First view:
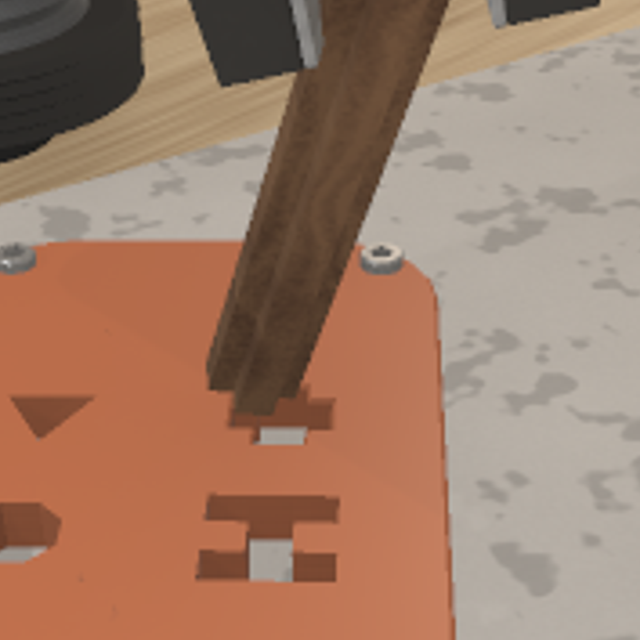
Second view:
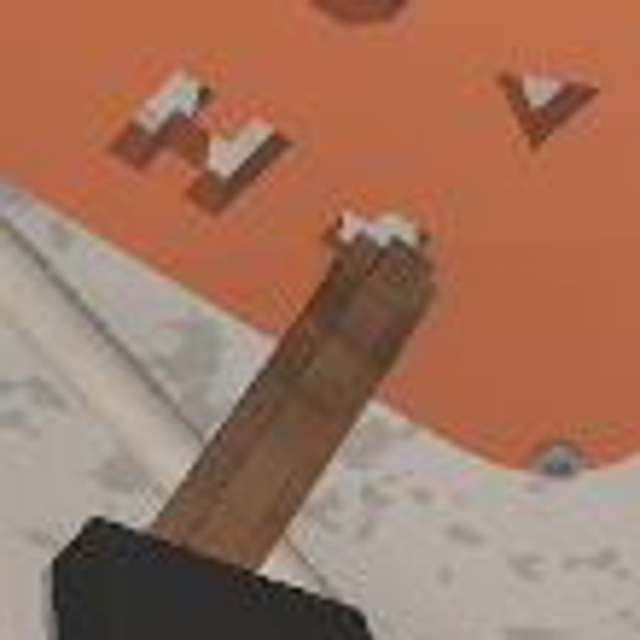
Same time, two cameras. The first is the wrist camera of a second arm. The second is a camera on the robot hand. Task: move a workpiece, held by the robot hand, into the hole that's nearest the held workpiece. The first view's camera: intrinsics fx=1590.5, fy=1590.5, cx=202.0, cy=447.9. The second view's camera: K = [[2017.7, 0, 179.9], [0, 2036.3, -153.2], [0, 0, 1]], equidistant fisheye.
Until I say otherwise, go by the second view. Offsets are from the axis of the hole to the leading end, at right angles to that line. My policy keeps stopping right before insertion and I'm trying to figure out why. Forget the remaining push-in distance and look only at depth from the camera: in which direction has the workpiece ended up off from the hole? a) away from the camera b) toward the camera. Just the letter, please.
b

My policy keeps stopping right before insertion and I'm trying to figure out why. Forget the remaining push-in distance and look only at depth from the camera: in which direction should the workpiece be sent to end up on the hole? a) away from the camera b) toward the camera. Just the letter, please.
a

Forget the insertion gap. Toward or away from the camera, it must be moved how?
Away from the camera

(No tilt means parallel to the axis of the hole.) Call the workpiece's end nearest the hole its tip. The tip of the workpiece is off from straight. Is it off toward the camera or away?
toward

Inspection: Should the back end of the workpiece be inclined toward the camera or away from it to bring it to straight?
The back end should be inclined 6° toward the camera.

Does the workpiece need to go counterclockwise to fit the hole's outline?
No

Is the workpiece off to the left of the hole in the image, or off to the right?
It's off to the right.

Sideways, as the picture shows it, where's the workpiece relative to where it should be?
Too far right

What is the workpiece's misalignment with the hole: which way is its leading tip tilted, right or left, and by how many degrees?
Right, 21 degrees

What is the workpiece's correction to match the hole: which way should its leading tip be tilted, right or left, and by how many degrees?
Left, 21 degrees

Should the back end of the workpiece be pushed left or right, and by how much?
Right, 21°
